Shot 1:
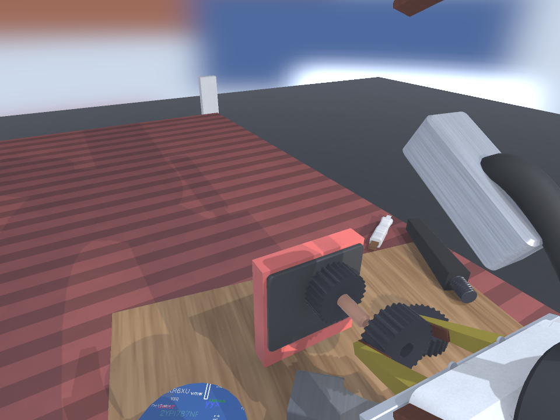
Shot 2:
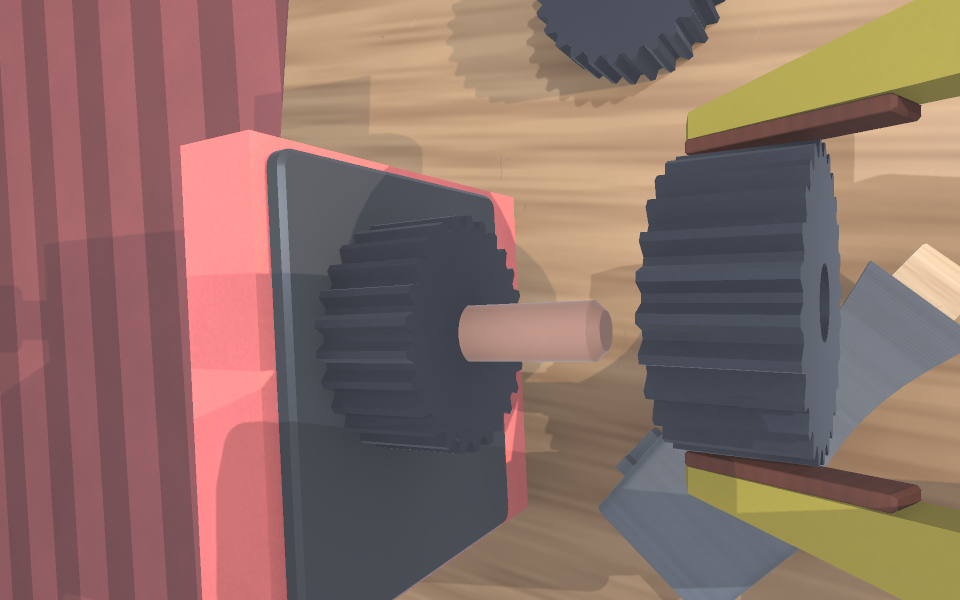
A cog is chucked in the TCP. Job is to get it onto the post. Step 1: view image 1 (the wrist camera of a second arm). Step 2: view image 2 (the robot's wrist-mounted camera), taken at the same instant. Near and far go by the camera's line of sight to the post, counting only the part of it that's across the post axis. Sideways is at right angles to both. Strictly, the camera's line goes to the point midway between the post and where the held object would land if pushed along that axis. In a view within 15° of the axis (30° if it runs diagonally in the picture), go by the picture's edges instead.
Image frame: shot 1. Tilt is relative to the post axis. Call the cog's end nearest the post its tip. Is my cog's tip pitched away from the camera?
Yes.
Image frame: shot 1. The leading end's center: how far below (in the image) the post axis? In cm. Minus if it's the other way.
-0.53
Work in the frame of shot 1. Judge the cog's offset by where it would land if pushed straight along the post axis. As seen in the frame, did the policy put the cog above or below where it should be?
Above
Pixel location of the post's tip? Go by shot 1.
(366, 322)
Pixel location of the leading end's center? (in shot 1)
(385, 330)
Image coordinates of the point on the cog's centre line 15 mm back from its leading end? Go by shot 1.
(402, 346)
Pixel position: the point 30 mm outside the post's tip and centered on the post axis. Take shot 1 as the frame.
(399, 356)
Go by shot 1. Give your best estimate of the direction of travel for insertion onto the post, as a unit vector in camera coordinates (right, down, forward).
[-0.49, -0.43, 0.76]
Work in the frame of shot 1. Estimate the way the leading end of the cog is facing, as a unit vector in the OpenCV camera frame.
[-0.45, -0.36, 0.81]
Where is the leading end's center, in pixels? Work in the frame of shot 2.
(686, 302)
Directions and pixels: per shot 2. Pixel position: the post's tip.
(606, 330)
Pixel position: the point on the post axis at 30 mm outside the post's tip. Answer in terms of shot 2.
(814, 326)
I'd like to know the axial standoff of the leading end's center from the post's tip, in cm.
1.35 cm
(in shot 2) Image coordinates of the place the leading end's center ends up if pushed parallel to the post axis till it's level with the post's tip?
(598, 306)
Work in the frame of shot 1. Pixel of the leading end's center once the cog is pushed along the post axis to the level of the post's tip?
(371, 317)
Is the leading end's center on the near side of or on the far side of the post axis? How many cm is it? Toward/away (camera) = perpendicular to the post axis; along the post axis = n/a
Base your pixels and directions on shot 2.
near side, 0.36 cm
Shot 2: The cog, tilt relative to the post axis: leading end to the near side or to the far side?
far side
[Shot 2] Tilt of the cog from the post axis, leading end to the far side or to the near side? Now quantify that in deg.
far side, 5°
